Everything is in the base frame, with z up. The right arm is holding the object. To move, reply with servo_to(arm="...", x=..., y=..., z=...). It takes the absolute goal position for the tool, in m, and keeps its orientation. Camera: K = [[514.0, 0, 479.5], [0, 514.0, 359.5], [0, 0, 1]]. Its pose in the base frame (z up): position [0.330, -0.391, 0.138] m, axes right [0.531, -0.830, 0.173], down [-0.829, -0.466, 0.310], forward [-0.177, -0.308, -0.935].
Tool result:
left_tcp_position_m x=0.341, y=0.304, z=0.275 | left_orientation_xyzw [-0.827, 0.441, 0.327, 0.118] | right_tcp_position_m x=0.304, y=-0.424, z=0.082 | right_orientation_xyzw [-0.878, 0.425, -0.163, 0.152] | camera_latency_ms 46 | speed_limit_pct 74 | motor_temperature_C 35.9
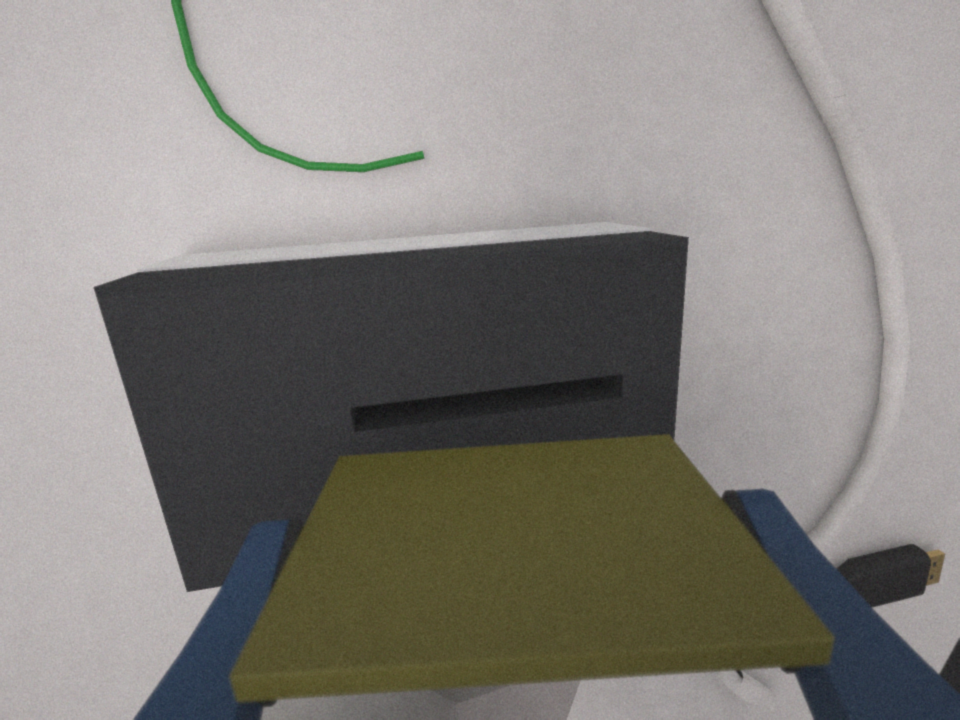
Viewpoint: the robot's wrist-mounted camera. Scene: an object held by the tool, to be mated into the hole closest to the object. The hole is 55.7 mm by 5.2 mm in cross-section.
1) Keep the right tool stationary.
servo_to(arm="right", x=0.304, y=-0.424, z=0.082)
